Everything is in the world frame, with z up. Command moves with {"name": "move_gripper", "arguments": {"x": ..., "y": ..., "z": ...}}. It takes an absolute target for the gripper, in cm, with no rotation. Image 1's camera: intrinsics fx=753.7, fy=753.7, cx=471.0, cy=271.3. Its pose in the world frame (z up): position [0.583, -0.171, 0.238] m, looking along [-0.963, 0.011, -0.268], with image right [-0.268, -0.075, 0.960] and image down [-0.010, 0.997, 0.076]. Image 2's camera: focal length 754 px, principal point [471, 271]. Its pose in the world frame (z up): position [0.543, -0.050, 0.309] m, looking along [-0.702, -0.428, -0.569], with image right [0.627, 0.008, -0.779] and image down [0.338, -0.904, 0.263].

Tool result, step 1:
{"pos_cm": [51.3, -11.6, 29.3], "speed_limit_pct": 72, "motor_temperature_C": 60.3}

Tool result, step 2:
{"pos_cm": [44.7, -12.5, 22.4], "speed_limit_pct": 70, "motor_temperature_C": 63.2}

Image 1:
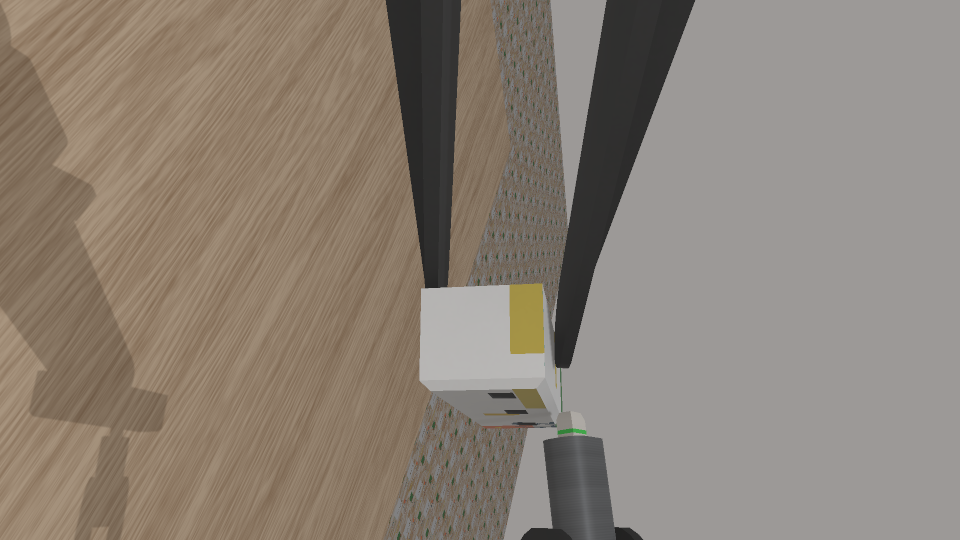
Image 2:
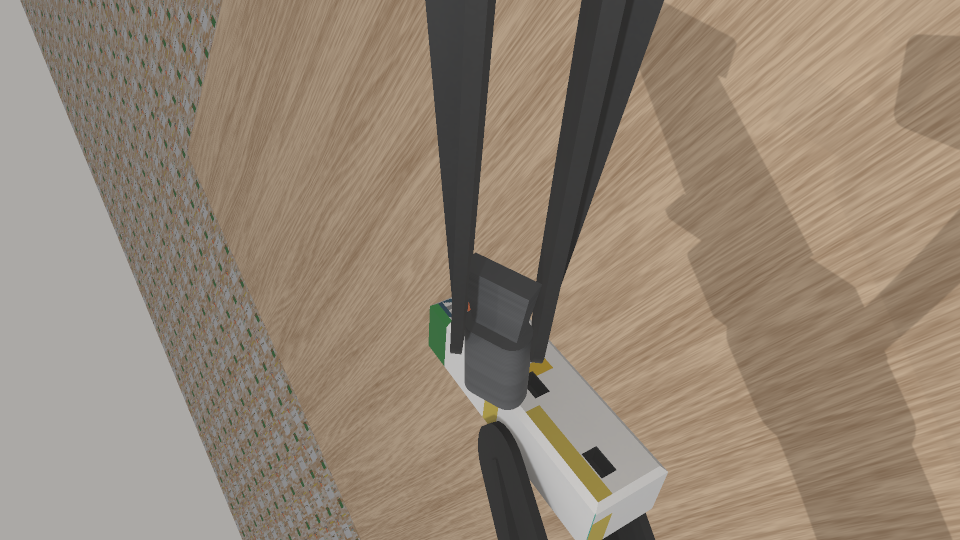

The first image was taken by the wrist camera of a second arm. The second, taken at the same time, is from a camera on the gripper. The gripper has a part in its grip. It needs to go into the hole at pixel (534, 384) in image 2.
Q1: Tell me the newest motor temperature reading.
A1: 63.2 C

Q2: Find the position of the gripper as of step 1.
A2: [51.3, -11.6, 29.3]

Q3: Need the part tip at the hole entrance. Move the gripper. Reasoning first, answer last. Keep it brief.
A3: Now at [44.7, -12.5, 22.4]
Move by [0.2, 0.1, -1.0]
x: 44.7 + 0.2 = 44.9
y: -12.5 + 0.1 = -12.4
z: 22.4 - 1.0 = 21.4
Answer: {"name": "move_gripper", "arguments": {"x": 44.9, "y": -12.4, "z": 21.4}}
